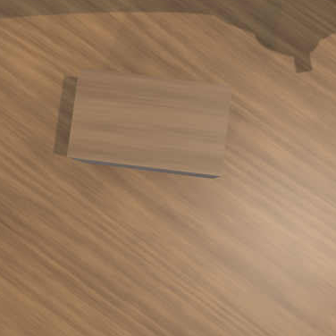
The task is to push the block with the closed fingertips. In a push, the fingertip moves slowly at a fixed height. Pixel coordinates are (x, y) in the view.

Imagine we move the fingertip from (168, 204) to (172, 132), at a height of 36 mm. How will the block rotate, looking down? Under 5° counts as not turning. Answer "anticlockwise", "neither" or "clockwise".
anticlockwise
